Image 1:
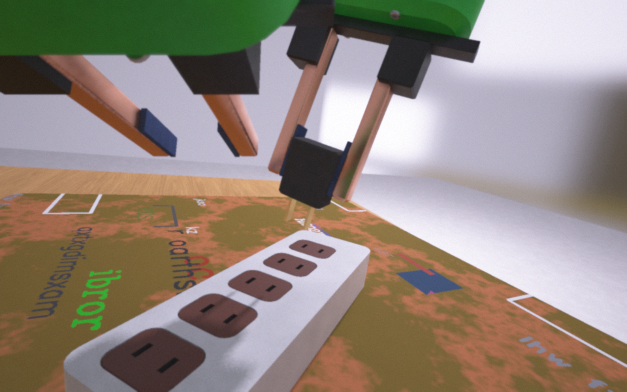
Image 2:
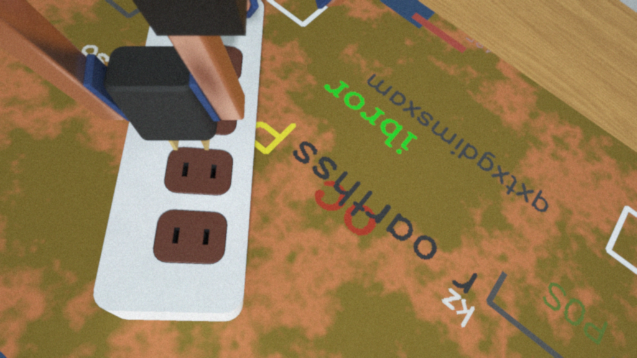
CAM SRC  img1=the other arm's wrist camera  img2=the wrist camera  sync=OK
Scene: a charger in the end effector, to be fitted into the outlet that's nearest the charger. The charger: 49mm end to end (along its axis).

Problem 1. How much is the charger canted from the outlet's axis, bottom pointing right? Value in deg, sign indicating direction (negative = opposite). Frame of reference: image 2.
9.0

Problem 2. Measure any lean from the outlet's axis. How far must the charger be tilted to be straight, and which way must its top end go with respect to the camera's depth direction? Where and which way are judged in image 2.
3.0 degrees, top end toward the camera

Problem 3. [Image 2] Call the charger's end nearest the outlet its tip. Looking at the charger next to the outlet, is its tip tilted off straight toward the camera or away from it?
Its tip is tilted off toward the camera.

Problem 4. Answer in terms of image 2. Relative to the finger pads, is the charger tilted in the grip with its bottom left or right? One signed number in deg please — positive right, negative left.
0.0

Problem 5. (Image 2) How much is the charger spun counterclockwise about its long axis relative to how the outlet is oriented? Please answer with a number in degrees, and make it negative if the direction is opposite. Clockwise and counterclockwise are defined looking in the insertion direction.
0.0

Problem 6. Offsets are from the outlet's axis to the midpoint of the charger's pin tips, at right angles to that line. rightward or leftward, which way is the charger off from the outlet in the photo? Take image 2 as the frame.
leftward

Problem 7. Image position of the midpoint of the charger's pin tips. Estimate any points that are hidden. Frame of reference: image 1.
(296, 224)

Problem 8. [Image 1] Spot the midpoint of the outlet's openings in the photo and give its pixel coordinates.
(290, 263)

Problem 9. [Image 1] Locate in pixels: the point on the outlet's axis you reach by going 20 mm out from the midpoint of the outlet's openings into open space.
(294, 233)

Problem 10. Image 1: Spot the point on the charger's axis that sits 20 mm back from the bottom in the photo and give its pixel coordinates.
(305, 193)

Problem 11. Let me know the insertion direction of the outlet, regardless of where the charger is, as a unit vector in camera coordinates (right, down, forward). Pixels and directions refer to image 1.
[-0.13, 0.96, 0.23]

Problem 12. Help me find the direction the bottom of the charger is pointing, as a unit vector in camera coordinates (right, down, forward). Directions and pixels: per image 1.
[-0.27, 0.91, 0.30]

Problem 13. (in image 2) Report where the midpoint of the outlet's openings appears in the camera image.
(199, 170)

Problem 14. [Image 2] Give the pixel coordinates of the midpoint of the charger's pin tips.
(192, 143)

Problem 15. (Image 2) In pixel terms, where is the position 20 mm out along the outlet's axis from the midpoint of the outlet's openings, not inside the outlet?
(195, 150)

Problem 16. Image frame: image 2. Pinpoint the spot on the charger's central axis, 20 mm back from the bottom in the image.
(178, 117)

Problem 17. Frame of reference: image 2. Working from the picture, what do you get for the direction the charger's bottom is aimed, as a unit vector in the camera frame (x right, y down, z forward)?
[0.00, 0.42, 0.91]

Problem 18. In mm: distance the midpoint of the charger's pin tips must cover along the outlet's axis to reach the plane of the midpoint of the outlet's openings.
25.4 mm

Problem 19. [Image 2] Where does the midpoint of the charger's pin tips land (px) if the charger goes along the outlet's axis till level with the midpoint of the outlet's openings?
(197, 170)

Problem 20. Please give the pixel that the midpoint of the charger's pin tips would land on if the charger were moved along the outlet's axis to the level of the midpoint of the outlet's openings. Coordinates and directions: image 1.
(291, 264)

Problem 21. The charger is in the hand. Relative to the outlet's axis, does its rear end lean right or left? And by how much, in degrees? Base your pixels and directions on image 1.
8.3 deg right

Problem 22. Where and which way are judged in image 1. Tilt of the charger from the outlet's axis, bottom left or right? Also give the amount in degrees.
8.3 deg left
